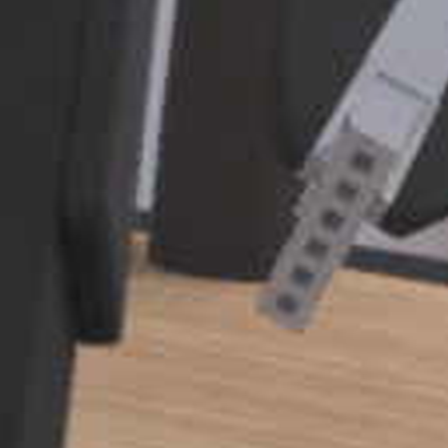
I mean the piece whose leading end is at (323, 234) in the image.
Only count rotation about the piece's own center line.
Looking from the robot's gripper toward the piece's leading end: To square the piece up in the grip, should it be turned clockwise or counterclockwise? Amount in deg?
counterclockwise, 5.2°
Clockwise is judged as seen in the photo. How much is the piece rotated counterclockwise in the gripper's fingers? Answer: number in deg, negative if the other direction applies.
5.2
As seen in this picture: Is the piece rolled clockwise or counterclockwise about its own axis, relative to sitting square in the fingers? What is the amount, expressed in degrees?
counterclockwise, 5.2°
